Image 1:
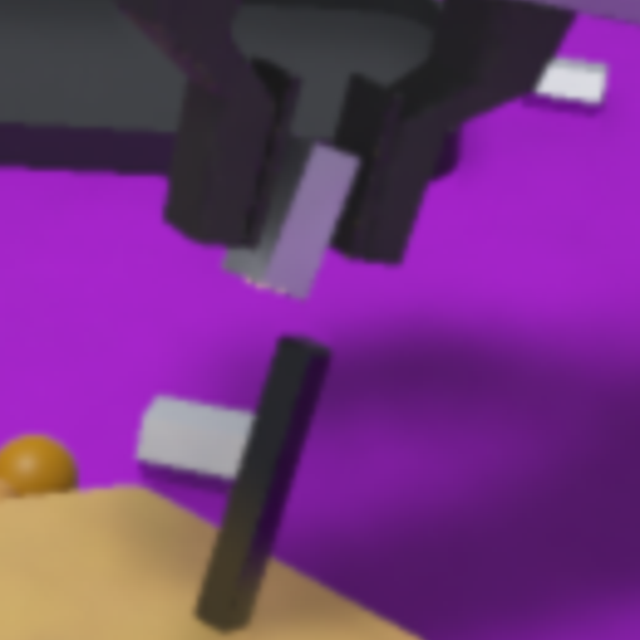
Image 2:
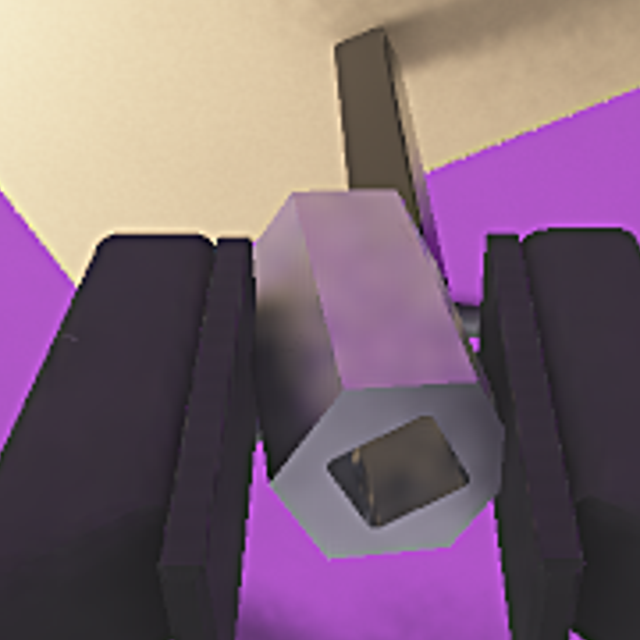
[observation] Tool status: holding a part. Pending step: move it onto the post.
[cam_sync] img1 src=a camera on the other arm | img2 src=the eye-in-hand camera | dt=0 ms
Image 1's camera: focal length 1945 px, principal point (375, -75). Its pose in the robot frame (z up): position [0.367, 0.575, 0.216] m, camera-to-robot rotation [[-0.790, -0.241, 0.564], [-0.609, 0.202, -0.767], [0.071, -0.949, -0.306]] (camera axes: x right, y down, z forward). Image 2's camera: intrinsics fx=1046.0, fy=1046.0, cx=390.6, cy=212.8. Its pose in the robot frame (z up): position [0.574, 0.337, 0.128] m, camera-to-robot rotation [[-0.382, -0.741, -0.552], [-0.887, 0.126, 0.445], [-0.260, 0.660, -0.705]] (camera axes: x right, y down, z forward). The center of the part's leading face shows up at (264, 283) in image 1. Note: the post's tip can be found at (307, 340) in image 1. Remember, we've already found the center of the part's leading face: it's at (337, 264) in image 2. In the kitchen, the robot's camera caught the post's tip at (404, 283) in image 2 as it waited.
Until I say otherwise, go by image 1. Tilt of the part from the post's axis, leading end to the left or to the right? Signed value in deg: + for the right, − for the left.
-4

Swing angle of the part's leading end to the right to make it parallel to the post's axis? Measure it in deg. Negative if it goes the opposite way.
4

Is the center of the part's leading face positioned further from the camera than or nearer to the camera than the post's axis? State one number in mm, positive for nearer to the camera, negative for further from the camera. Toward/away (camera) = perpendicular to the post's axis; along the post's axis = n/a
-2.5

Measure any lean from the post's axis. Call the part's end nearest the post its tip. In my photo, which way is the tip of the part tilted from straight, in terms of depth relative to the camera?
Toward the camera

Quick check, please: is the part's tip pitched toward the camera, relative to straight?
Yes

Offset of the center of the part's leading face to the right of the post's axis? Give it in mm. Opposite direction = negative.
-8.5

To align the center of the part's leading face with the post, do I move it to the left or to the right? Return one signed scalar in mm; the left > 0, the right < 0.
-8.5

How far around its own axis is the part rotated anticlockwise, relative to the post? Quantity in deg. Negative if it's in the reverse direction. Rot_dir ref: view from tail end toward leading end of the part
1

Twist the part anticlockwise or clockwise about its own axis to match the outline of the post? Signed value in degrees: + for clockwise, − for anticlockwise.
1
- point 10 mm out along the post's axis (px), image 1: (327, 275)
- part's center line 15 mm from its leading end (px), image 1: (301, 188)
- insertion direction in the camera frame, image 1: [-0.29, 0.96, 0.00]
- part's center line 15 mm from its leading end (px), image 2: (376, 394)
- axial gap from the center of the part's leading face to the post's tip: 5.8 mm
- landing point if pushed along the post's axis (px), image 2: (334, 221)
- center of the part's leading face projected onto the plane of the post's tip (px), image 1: (252, 320)

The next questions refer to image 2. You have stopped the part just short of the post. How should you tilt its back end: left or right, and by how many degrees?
Left, 7°

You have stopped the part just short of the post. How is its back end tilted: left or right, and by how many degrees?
Right, 7°
